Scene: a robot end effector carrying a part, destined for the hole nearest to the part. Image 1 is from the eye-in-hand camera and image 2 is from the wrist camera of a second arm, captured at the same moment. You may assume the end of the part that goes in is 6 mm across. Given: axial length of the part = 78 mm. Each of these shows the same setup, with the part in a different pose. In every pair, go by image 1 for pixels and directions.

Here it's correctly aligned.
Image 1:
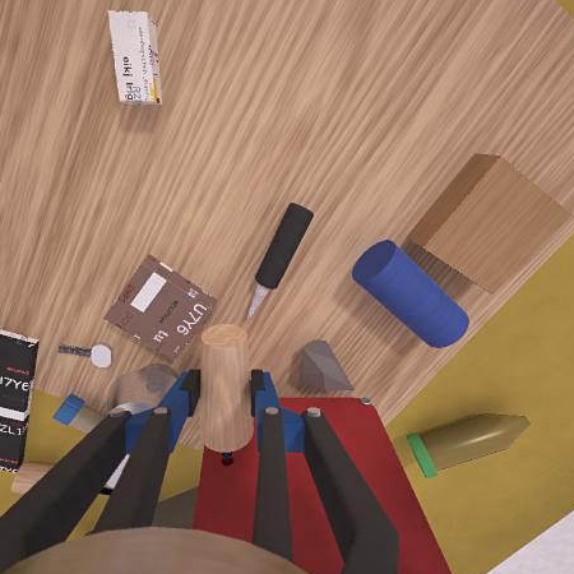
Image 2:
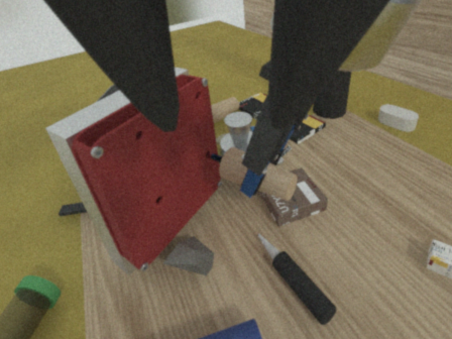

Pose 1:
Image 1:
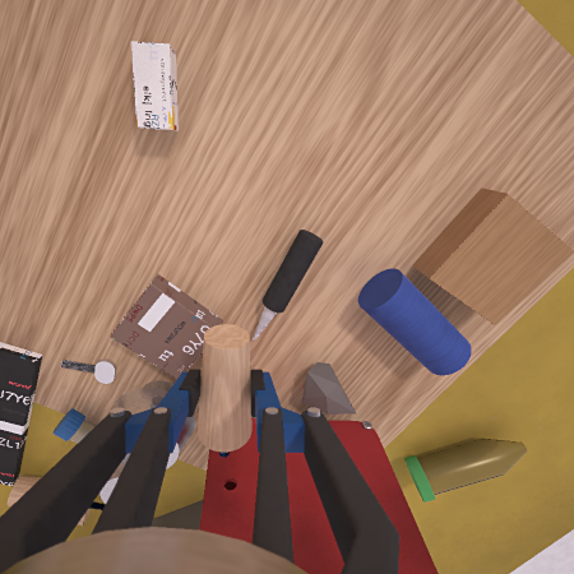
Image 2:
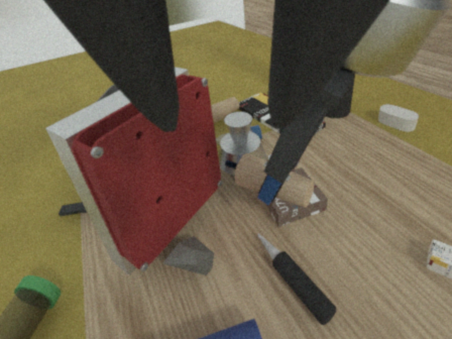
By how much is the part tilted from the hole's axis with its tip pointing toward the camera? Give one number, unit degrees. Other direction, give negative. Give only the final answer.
-1
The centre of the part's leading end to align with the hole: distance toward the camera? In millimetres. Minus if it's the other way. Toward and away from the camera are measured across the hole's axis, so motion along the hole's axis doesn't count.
6
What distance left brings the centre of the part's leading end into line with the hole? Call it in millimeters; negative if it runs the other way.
-4
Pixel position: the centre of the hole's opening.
(230, 483)

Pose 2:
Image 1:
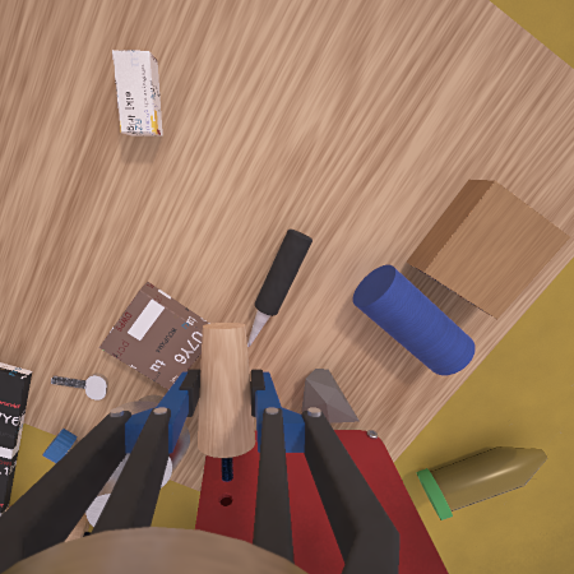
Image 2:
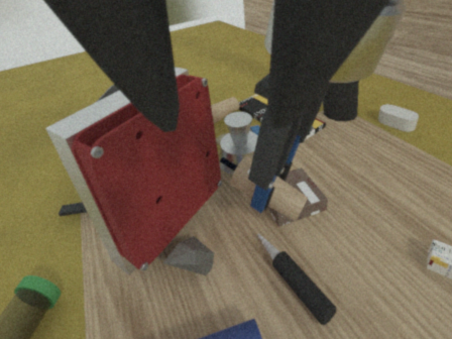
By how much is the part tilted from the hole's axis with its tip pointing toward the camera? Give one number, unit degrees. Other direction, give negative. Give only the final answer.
16
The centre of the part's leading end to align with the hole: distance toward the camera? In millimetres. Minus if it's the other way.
-2
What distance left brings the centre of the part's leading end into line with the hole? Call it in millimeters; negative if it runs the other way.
1
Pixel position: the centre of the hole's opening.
(226, 499)

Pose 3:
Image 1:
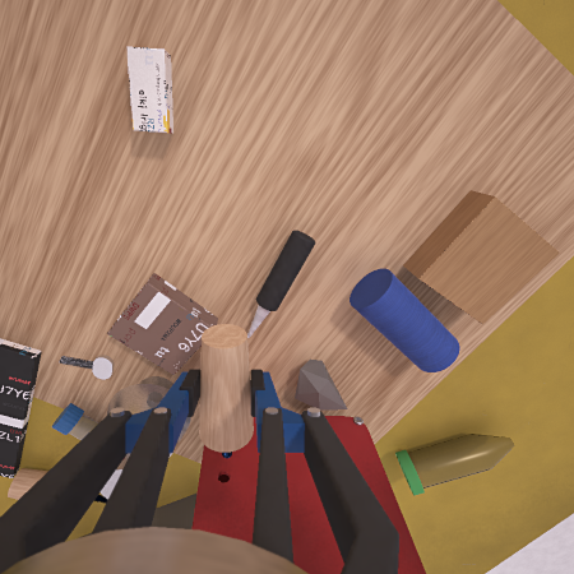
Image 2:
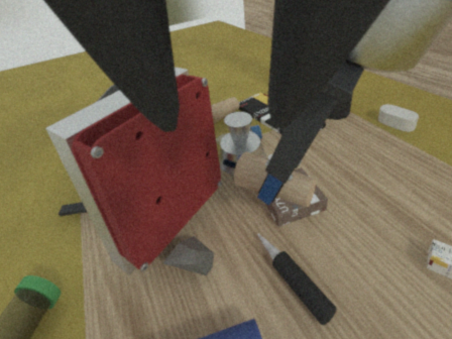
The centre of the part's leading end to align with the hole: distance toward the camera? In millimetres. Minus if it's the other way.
-1
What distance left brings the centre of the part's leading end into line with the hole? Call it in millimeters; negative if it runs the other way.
2
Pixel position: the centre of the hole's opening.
(223, 476)
